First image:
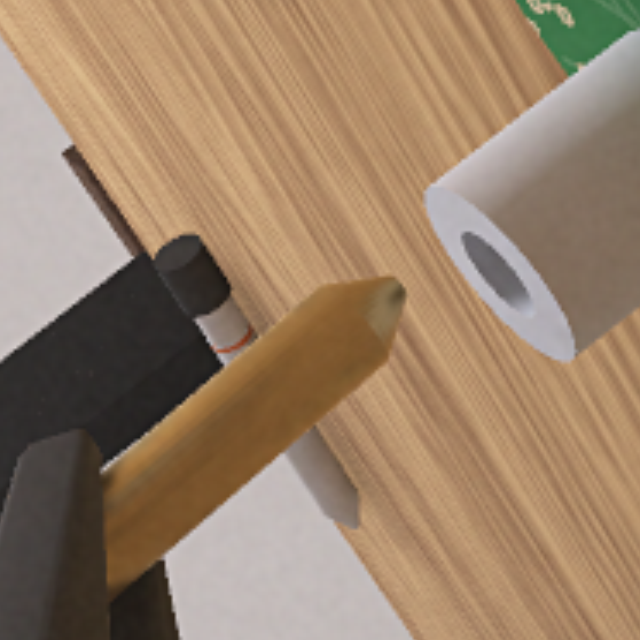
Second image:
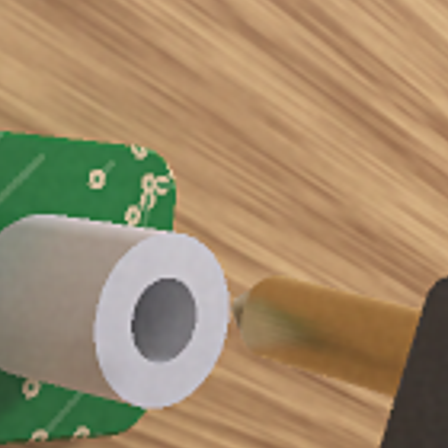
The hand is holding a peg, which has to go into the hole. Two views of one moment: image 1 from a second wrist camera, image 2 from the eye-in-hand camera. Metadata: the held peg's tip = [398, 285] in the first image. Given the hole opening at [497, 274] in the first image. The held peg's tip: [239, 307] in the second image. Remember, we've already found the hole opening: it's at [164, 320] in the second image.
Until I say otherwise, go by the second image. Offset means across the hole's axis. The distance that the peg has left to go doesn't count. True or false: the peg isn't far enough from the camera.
False
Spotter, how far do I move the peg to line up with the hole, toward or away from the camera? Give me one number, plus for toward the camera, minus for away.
+2.6 mm
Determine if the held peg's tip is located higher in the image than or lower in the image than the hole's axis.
higher
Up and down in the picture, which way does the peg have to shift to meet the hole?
Down
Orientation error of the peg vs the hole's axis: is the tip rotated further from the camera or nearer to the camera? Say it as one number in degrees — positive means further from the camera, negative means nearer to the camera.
2
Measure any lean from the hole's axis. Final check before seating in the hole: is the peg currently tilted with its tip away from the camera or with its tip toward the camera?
It is tilted with its tip 2° away from the camera.
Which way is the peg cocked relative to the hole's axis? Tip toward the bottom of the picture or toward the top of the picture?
up
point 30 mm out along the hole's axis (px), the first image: [102, 581]
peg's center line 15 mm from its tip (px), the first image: [212, 445]
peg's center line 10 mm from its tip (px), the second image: [333, 333]
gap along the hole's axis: 4.9 mm
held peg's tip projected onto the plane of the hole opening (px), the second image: [194, 298]
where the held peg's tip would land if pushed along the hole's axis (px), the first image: [460, 236]
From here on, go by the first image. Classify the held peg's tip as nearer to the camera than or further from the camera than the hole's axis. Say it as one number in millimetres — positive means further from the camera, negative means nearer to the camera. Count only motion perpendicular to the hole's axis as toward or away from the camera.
1.0
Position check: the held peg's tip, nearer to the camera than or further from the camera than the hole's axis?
further
